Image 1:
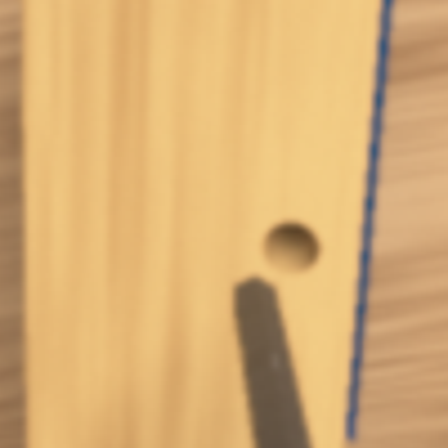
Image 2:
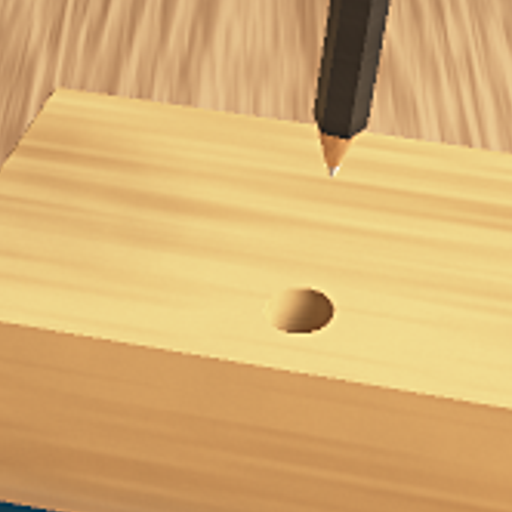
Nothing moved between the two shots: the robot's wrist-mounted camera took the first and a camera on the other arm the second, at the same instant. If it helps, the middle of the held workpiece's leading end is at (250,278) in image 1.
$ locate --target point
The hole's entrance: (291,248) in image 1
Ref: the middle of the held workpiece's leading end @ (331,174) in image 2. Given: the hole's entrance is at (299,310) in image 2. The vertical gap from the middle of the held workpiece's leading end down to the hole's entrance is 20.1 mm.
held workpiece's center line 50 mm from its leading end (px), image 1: (271,387)
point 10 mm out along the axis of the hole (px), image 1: (287,272)
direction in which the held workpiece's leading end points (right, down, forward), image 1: [-0.06, -0.35, 0.93]
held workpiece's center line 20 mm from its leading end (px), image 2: (349,64)
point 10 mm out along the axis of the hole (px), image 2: (299,254)
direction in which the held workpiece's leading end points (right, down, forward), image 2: [-0.13, 0.75, 0.65]
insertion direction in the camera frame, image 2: [-0.03, 0.84, 0.54]
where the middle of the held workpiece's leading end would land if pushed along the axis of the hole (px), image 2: (329,289)
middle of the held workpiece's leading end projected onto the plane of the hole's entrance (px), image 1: (260,229)
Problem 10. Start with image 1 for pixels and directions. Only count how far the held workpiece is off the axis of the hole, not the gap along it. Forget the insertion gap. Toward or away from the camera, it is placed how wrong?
Too much toward the camera
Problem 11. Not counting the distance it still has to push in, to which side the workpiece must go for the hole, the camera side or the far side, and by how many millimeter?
To the far side, 2.4 mm.
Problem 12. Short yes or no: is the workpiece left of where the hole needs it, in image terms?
Yes
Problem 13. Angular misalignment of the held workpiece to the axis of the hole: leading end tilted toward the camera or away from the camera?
away
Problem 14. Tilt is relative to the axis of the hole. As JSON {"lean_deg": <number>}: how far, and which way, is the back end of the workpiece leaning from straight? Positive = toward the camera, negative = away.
{"lean_deg": 9}
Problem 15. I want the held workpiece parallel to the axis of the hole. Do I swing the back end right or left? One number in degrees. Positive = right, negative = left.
-6
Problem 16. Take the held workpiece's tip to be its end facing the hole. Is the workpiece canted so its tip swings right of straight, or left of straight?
Left
